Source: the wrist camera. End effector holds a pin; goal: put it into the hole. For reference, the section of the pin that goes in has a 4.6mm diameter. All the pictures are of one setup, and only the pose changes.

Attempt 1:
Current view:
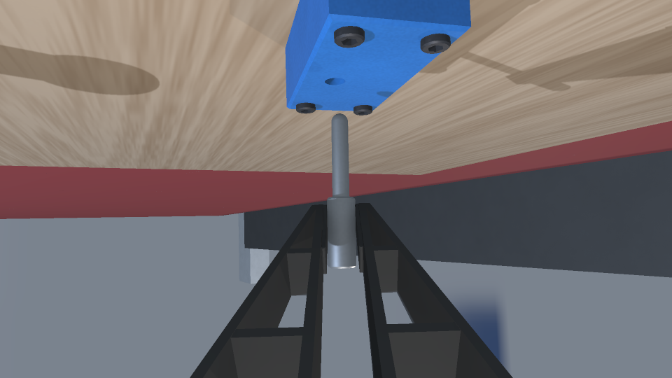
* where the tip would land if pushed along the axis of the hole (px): [338, 83]
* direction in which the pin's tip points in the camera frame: [-0.02, -0.99, 0.11]

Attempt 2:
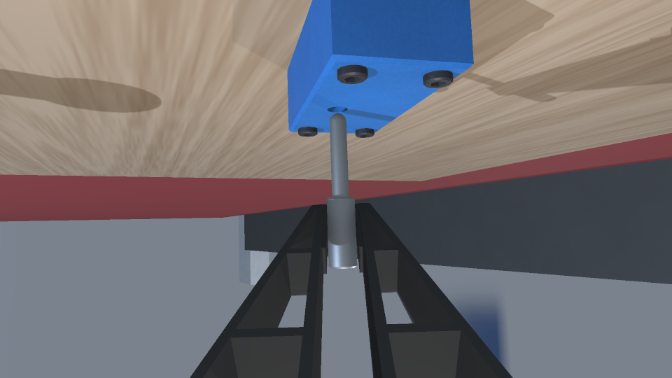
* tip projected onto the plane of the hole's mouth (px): [337, 109]
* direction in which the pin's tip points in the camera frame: [-0.03, -1.00, 0.09]

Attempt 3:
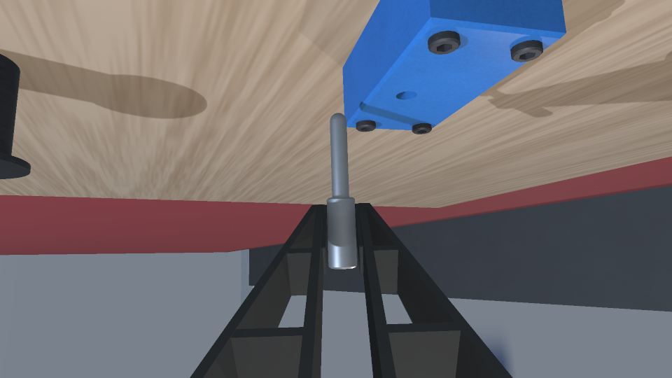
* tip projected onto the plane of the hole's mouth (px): [337, 100]
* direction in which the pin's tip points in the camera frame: [-0.03, -1.00, 0.07]

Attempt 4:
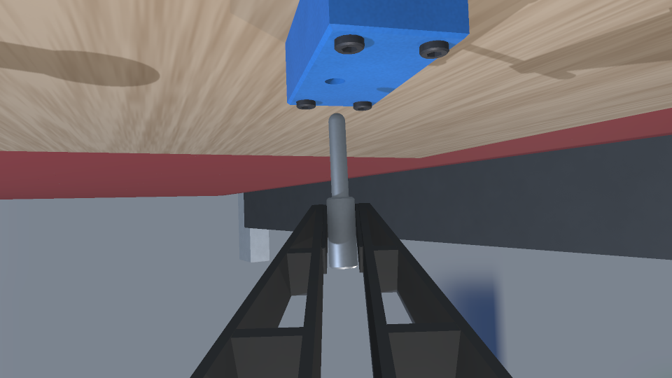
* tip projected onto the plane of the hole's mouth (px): [335, 80]
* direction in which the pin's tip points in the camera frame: [-0.05, -1.00, 0.08]

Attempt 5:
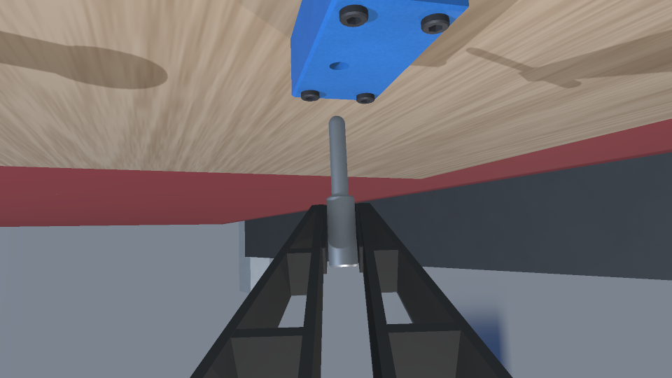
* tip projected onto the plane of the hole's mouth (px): [334, 66]
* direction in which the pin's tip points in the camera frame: [-0.04, -0.98, 0.20]

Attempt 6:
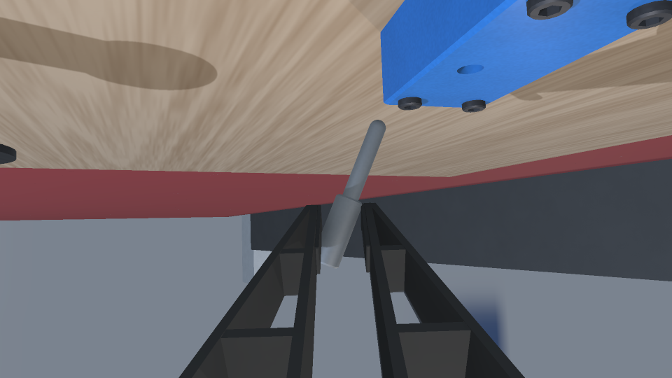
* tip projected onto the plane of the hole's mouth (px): [379, 103]
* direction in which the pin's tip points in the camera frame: [0.36, -0.93, 0.10]

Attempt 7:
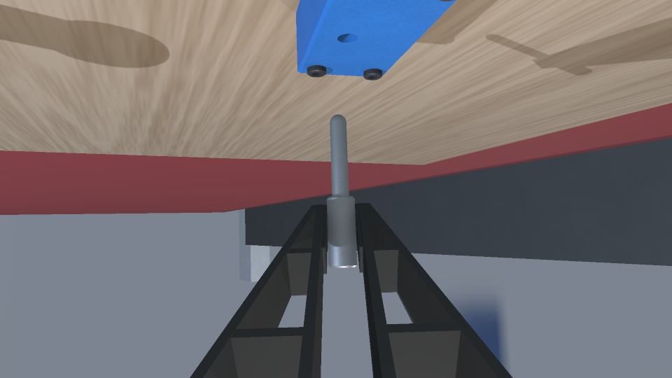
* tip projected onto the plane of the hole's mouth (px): [335, 42]
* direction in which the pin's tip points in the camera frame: [-0.03, -0.99, 0.15]

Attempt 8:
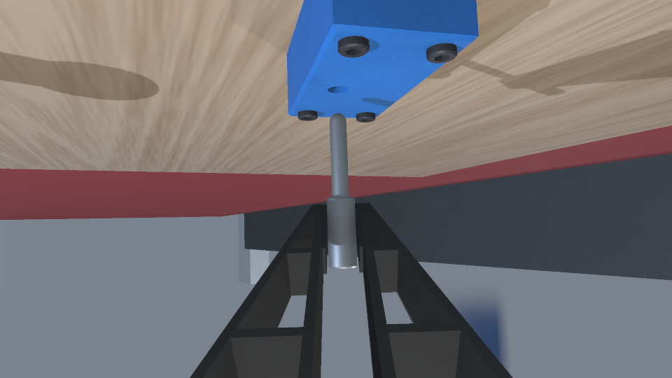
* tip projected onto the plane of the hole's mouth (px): [336, 93]
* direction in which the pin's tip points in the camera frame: [-0.03, -1.00, 0.09]
